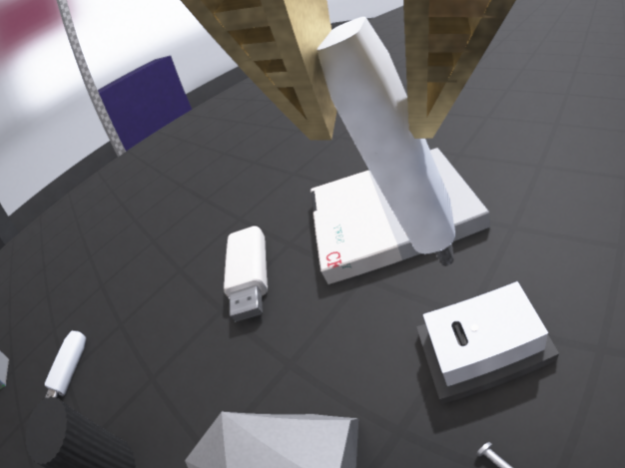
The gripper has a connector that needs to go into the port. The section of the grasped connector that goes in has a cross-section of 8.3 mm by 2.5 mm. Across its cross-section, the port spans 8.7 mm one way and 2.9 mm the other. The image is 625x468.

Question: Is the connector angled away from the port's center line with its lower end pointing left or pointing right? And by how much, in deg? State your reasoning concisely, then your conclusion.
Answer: Lower end at (446, 248)
30 mm back along its center line: (377, 105)
If it were straight, that would be at (415, 91)
The difference has a component of 40.3 px left
At about 7.61 px/mm, that's 40.3 / 7.61 = 5.3 mm
Its top leans asin(5.3 / 30) = 10° that way, so its lower end points right
Answer: 10° right
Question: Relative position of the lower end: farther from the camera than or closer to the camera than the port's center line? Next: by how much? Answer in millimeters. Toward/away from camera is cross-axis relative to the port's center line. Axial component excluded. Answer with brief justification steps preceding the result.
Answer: Lower end at (446, 248), port at (459, 333)
Gap along the axis ≈ 39.8 mm
Pushed straight in, it lands at (464, 348)
Its miss has a component of 15.5 px closer to the camera
Scale that way ≈ 3.2 px/mm
Offset = 15.5 / 3.2 = 4.8 mm
Answer: 4.8 mm closer
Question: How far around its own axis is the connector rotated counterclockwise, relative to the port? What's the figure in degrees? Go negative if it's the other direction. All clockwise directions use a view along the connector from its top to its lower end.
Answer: -13
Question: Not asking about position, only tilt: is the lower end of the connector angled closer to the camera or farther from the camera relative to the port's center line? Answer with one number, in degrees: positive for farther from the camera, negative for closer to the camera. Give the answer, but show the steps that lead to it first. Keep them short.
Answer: If it were straight, the connector would be seen about 43° from end-on
It's seen about 42° from end-on
Its top leans 43 - 42 = 1° closer to the camera, so its lower end points farther from the camera
Answer: 1
